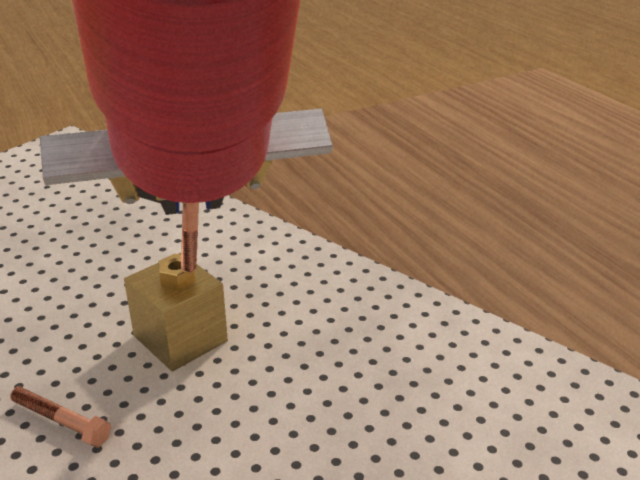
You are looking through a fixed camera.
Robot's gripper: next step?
Tilt the grasped part's top 5° left and 13° farther from the camera, pivoting on its tip. Shift the grasped part 6.3 mm left and 7.9 mm farther from the camera. Then push it straight in.
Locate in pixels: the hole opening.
[175, 263]
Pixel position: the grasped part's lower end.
[188, 267]
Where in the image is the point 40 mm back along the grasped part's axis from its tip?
[190, 210]
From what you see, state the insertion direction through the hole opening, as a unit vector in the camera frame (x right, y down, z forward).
[0.00, 0.83, 0.55]
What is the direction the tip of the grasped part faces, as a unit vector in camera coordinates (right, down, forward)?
[-0.14, 0.70, 0.70]
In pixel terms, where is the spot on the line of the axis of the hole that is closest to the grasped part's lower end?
[175, 260]
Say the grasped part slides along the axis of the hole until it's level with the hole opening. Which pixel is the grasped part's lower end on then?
[189, 271]
